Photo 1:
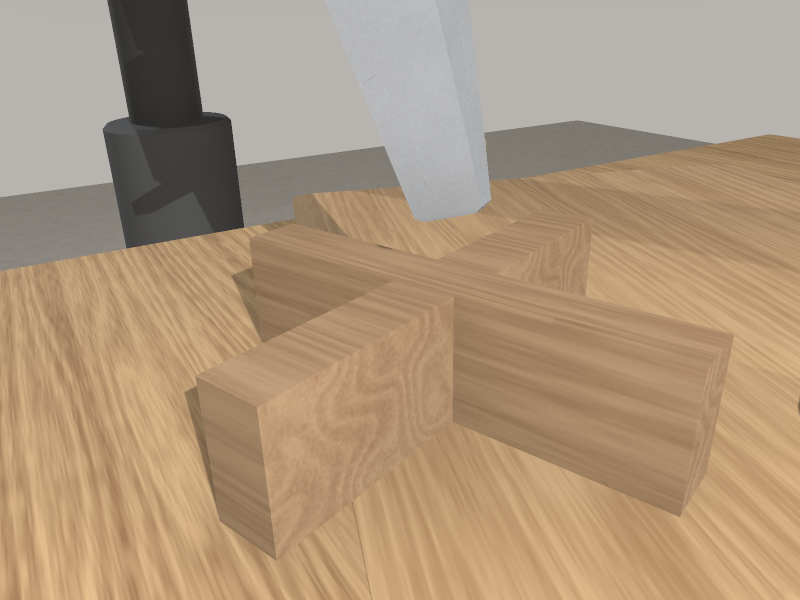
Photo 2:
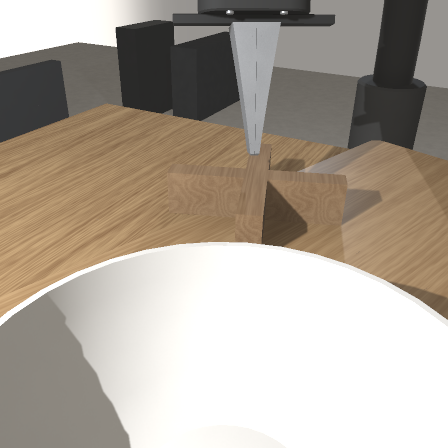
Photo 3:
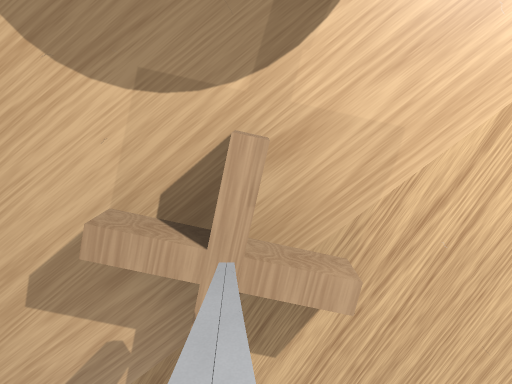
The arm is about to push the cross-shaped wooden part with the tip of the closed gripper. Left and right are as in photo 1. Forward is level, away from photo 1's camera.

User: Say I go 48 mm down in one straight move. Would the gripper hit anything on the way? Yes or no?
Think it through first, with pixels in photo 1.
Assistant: Path of the gripper's tip: [453, 214] to [451, 402]
Height above the table: 49 mm to 1 mm
After 16 mm, a finger hits the cross-shaped wooden part at [424, 286].
Answer: Yes
